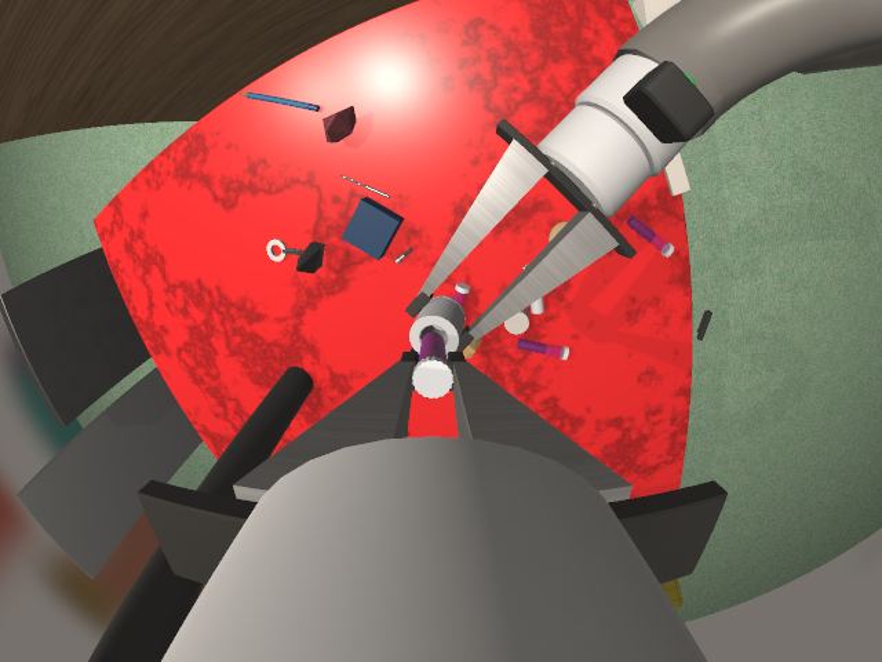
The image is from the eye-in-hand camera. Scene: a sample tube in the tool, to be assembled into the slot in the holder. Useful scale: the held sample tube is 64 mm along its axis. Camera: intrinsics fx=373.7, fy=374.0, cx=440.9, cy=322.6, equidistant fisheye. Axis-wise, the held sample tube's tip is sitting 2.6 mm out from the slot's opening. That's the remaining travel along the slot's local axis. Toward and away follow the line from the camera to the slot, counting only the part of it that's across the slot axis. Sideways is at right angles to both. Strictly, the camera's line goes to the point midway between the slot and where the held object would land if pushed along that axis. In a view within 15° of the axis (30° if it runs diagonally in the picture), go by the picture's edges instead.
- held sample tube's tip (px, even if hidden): [432, 343]
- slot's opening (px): [433, 338]
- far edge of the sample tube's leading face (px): [429, 352]
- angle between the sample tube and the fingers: 0 degrees
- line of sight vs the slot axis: 29 degrees
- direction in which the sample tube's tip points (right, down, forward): [-0.02, -0.18, 0.98]
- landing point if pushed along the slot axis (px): [433, 341]
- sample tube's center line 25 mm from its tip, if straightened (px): [423, 365]
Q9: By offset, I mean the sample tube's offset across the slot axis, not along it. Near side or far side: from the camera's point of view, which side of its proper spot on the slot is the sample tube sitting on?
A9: Far side
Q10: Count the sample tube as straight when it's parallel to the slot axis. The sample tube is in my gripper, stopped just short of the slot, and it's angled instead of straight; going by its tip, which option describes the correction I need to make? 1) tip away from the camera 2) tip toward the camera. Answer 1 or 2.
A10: 2
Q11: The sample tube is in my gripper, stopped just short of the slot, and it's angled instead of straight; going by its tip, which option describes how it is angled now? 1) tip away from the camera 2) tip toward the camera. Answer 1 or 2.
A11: 1
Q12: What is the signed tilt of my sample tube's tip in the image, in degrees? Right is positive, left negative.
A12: -5°
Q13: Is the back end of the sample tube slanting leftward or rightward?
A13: It slants rightward.
